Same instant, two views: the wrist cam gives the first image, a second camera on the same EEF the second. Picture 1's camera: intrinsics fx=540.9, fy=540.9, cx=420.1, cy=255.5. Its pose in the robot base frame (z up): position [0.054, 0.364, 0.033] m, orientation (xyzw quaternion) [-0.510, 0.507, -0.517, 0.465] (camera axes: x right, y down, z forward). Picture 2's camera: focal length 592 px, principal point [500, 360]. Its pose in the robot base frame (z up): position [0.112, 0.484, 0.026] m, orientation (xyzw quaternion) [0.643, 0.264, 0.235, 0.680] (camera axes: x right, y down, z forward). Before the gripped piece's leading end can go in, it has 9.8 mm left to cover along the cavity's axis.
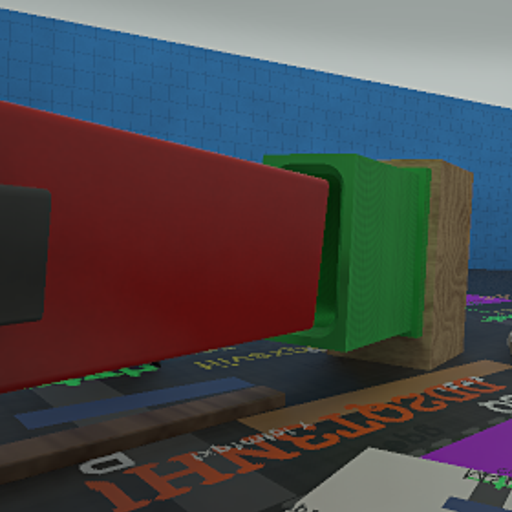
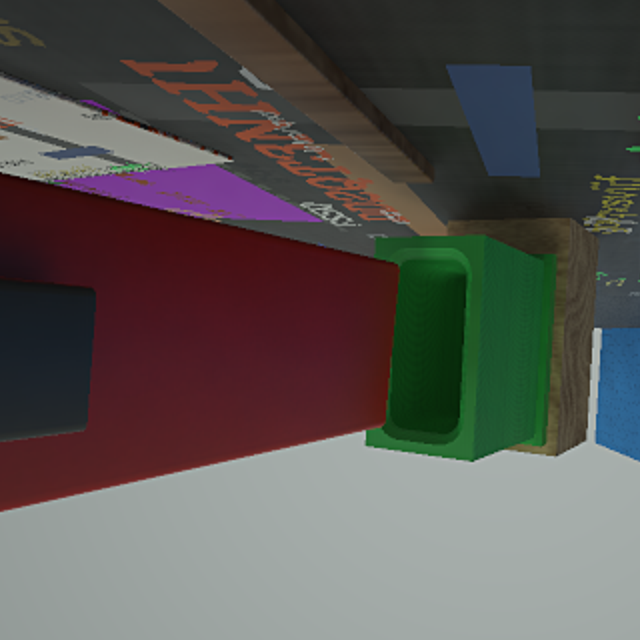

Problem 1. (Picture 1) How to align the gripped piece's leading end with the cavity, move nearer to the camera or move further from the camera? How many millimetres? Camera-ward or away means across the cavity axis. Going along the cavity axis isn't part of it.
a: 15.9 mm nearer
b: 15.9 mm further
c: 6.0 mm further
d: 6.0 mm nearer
c
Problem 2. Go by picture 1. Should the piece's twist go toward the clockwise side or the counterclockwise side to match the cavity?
counterclockwise
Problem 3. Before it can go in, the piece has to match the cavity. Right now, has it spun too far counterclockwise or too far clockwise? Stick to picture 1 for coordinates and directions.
clockwise
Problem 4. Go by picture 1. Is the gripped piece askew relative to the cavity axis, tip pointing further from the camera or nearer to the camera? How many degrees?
0.1 degrees further
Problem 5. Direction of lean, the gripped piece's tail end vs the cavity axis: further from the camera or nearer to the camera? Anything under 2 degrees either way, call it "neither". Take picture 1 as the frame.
neither
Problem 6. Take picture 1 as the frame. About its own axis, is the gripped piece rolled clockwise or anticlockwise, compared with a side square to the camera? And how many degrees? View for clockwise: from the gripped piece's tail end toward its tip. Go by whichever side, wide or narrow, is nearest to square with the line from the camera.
6.2 degrees clockwise
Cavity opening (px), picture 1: [302, 250]
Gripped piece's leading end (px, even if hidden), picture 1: [299, 252]
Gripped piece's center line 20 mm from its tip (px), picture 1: [230, 250]
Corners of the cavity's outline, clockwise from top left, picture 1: [277, 172], [337, 172], [329, 330], [270, 322]
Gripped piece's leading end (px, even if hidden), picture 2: [368, 342]
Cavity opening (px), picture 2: [422, 345]
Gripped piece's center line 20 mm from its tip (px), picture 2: [293, 342]
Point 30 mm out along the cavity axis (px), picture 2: [323, 343]
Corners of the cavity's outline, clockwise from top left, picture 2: [391, 257], [463, 257], [453, 437], [383, 428]
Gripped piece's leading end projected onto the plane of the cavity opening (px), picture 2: [396, 343]
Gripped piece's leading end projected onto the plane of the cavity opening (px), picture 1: [325, 251]
